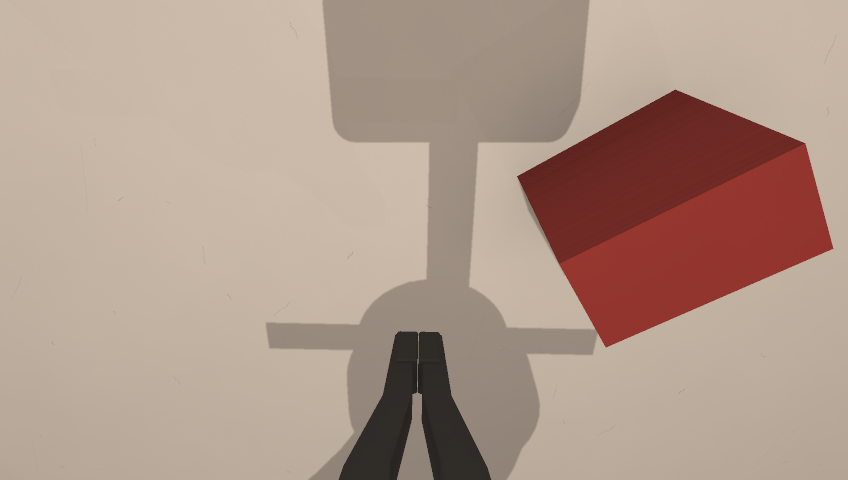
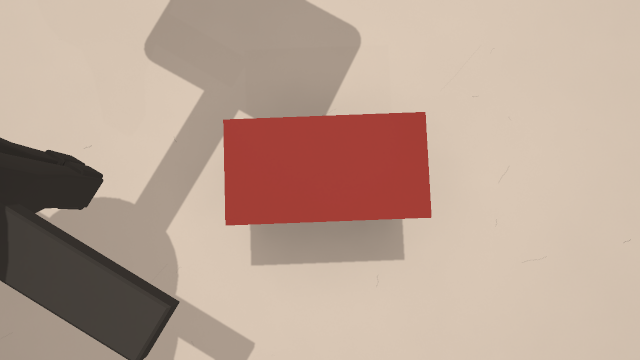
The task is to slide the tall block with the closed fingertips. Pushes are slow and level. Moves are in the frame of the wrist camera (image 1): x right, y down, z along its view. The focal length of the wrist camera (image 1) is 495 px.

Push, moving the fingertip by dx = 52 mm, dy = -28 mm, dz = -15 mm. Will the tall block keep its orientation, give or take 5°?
Yes.

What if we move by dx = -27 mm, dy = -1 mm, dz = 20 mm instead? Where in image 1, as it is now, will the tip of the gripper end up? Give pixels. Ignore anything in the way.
(345, 333)

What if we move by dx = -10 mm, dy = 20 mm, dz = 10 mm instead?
(390, 398)
